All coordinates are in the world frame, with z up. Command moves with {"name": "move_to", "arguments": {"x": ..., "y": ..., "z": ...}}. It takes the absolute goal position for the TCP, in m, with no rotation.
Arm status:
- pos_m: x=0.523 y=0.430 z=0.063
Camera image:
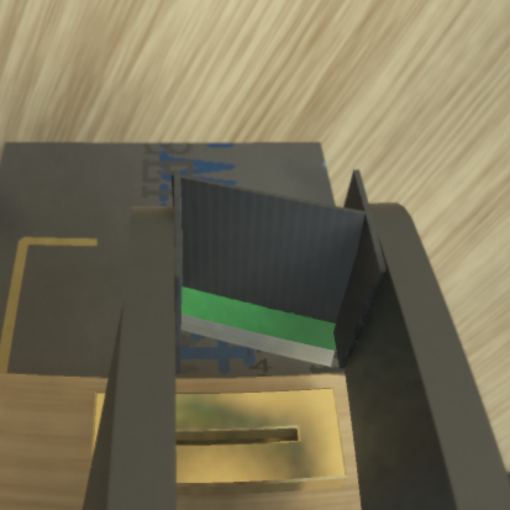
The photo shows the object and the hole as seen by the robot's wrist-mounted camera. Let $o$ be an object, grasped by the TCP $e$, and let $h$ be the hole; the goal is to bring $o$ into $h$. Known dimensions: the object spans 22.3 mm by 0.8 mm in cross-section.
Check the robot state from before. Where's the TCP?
x=0.523 y=0.430 z=0.063
